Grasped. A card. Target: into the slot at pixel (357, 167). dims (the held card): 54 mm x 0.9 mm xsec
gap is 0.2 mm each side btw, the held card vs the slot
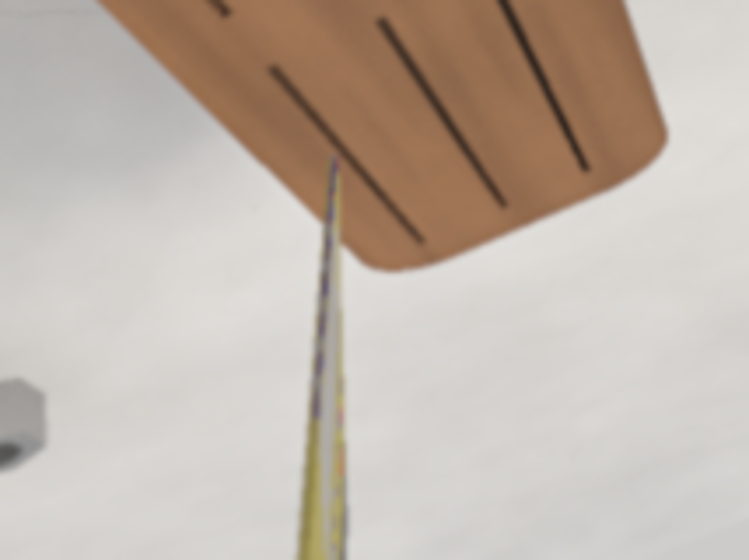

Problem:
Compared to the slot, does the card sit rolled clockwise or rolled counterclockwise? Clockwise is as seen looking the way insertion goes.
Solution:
Clockwise
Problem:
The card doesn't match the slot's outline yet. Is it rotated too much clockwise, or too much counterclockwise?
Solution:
It's rotated too much clockwise.
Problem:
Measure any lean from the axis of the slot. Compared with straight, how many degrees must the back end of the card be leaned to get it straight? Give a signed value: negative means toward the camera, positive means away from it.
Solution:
+22°
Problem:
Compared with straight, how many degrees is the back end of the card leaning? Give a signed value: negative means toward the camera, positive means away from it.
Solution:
-22°
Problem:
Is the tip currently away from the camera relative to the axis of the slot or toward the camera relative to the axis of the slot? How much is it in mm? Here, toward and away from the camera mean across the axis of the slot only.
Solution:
Away, 2 mm
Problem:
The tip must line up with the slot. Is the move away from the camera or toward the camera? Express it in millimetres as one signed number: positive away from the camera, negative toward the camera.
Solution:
-2
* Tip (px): (339, 354)
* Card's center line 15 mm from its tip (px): (331, 495)
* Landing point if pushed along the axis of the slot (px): (301, 192)
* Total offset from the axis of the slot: 7 mm
